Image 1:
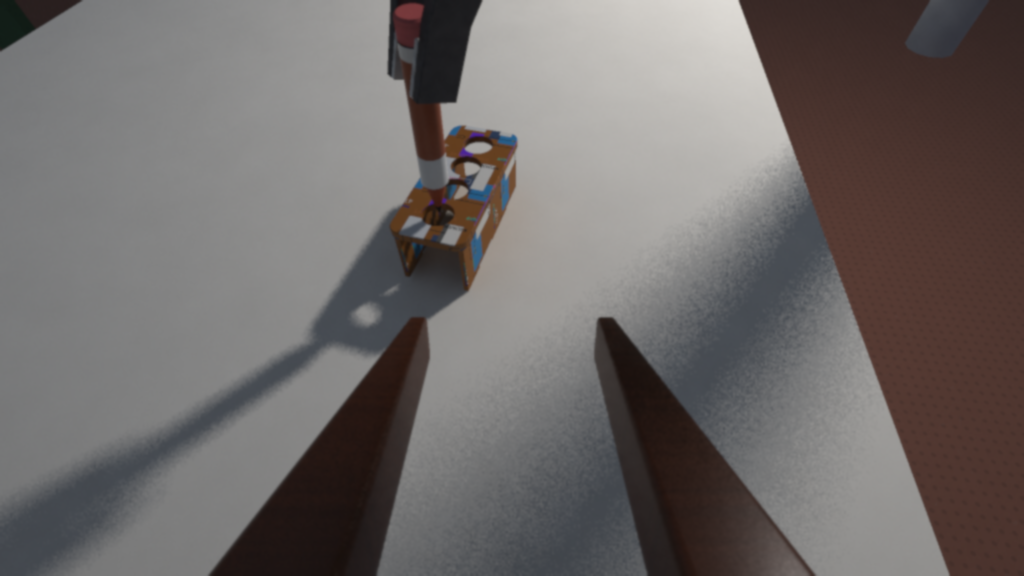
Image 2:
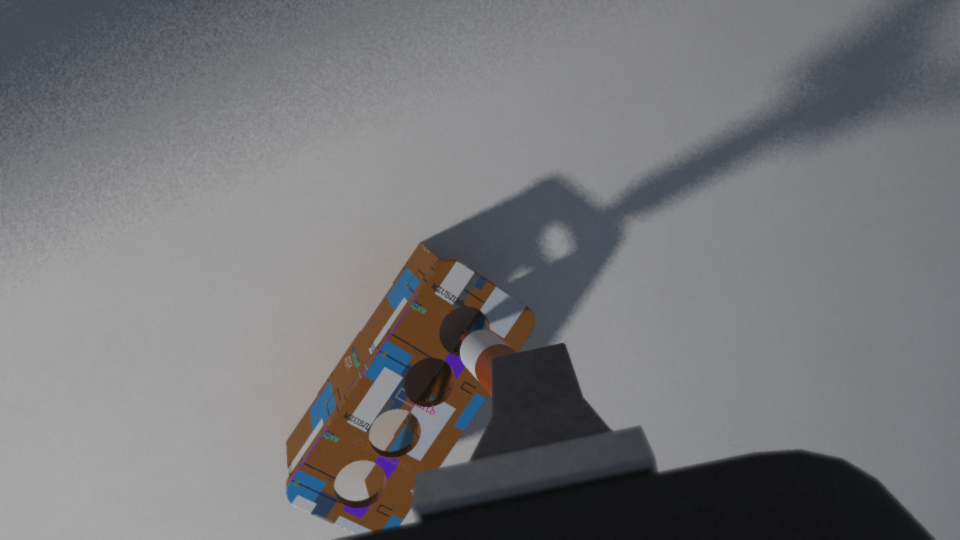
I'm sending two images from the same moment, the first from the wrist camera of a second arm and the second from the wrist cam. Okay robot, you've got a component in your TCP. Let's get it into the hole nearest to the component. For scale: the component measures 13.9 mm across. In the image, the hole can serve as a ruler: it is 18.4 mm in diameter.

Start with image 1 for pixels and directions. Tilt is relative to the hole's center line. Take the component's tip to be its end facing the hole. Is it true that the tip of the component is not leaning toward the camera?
Yes
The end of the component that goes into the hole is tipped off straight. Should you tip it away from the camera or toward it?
toward
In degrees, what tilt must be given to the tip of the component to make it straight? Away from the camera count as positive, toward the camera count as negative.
-4°
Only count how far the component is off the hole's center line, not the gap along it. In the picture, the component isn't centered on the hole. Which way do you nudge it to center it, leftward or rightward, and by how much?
Leftward, 1.0 mm
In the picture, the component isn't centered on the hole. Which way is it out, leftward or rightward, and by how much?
Rightward, 1.0 mm
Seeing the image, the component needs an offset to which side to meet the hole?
The left
